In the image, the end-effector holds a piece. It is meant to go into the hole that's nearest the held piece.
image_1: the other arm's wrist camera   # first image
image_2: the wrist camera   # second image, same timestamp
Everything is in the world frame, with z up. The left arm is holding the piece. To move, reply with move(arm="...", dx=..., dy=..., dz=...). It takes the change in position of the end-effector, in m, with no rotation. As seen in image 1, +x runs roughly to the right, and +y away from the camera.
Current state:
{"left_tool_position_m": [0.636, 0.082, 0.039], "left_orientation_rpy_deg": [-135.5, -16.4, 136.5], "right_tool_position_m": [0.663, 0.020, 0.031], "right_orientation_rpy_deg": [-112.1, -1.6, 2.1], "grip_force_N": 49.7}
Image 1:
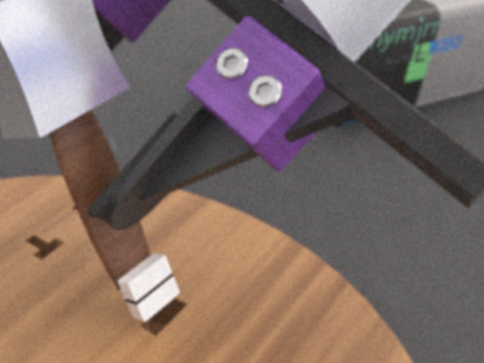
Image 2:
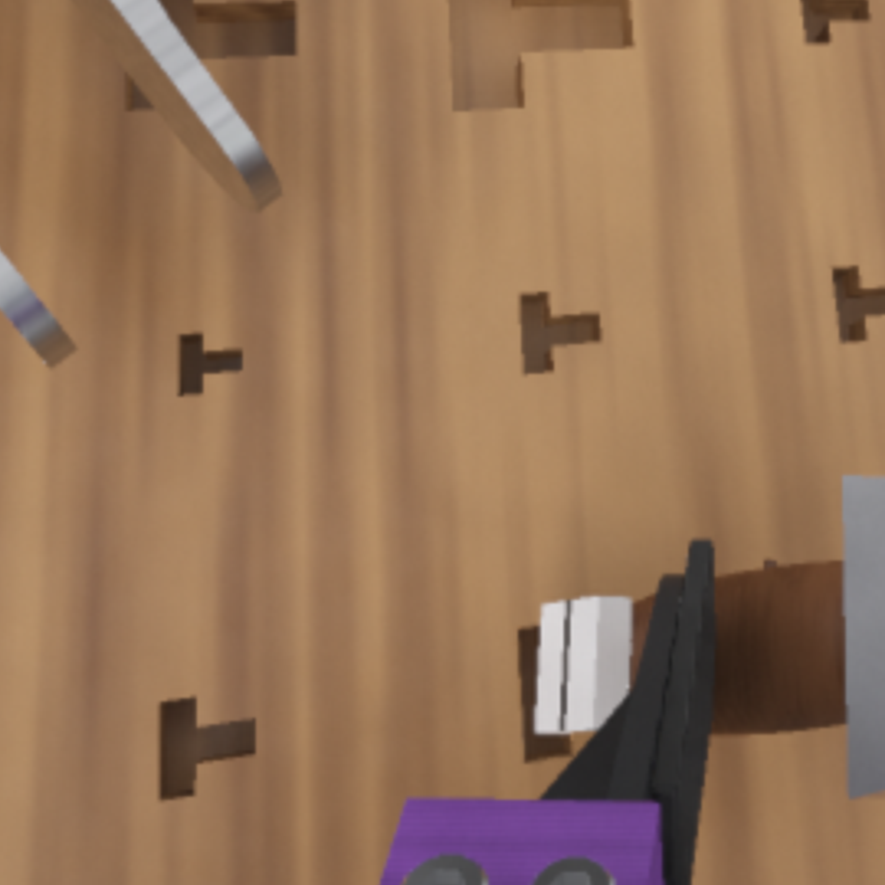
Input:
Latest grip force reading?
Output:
49.7 N
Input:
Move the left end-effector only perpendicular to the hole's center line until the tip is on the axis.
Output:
move(arm="left", dx=0.001, dy=0.001, dz=0.000)
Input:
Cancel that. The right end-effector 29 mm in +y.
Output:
move(arm="right", dx=0.000, dy=0.029, dz=0.000)
